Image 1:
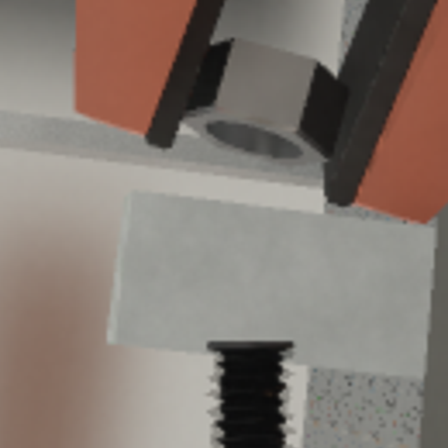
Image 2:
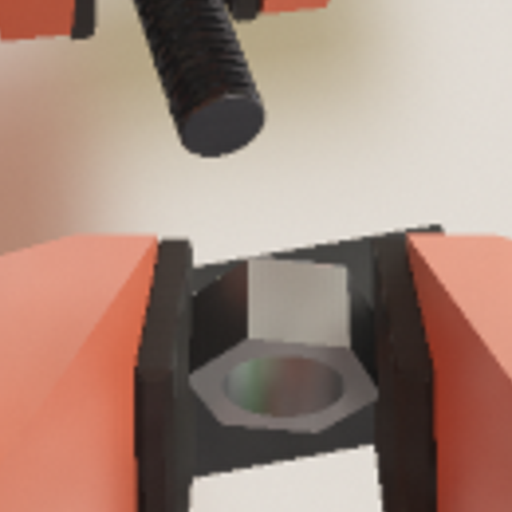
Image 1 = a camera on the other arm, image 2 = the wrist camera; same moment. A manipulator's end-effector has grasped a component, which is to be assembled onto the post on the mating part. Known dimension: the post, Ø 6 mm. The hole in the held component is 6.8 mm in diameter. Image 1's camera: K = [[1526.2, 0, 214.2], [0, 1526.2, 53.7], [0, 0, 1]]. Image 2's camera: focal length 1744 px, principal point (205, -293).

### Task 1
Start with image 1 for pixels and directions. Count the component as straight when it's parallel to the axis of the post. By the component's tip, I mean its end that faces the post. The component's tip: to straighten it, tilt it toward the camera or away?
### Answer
Away, by 6.9°.
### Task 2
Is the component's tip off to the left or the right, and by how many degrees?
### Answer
The left, 15.7°
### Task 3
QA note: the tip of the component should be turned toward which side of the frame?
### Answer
Right
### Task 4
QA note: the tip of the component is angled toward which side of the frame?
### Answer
Left
